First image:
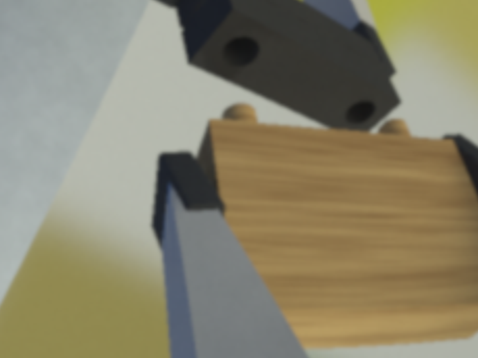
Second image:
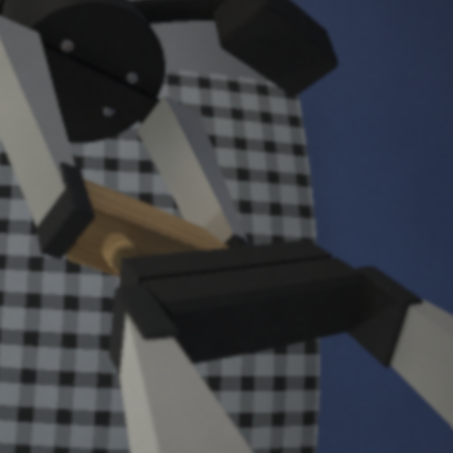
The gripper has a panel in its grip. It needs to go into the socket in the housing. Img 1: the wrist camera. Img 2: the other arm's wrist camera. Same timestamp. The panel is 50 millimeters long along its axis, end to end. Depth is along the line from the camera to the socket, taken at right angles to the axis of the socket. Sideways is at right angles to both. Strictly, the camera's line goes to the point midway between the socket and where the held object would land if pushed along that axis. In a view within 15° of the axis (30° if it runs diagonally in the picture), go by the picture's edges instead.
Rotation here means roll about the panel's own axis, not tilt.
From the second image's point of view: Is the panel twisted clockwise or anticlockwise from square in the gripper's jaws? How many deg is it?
anticlockwise, 1°
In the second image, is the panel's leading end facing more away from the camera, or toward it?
toward
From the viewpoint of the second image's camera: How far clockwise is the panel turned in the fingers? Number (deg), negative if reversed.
-1
